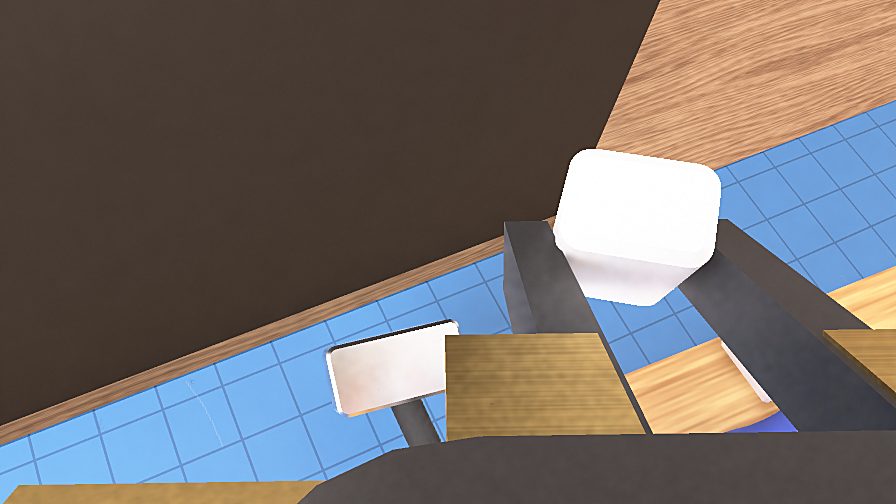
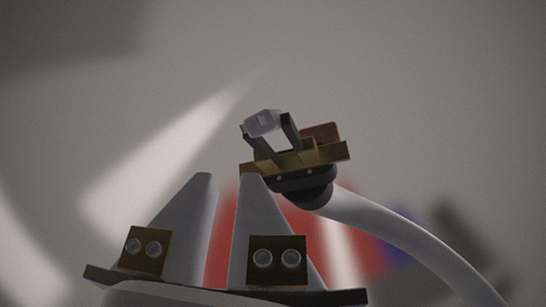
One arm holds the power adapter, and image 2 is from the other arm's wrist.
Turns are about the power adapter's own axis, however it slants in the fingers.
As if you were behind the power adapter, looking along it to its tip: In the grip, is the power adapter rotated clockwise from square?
Yes
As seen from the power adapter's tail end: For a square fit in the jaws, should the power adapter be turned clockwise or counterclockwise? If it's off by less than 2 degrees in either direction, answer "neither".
Counterclockwise
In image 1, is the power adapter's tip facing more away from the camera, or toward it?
Away
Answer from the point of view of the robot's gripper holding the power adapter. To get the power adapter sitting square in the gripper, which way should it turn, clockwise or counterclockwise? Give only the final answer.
Counterclockwise
